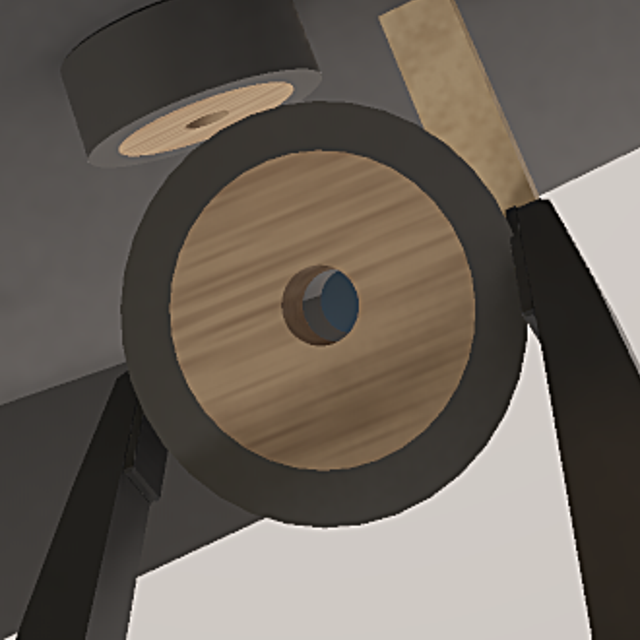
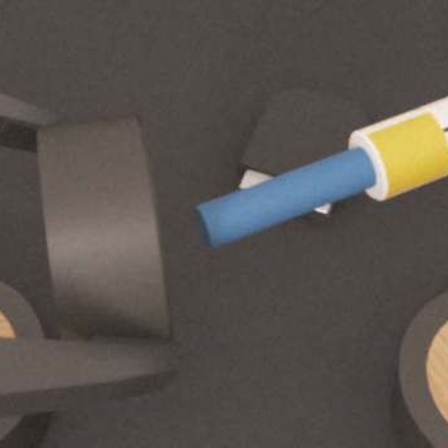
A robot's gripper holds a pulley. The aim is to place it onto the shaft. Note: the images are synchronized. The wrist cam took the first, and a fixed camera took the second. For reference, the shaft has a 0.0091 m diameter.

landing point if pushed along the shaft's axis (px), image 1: (358, 299)
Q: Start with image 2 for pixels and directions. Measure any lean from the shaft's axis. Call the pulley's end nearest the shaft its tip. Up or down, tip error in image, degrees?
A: Down 11.8°
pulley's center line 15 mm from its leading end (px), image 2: (80, 250)
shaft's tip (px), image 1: (350, 300)
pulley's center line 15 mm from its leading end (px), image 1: (324, 305)
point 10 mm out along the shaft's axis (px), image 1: (326, 306)
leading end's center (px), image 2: (155, 238)
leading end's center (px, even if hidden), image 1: (337, 305)
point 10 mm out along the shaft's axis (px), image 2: (156, 245)
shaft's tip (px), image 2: (202, 228)
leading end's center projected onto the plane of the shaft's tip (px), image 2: (199, 222)
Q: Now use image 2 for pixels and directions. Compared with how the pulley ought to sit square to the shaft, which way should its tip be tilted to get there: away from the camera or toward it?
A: Away from the camera
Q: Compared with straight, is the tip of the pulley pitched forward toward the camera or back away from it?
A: The tip is pitched forward toward the camera.
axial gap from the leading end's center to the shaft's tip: 10 mm
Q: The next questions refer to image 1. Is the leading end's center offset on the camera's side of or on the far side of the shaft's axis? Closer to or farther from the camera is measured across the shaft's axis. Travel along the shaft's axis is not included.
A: camera's side
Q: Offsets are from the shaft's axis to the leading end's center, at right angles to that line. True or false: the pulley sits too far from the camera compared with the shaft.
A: False
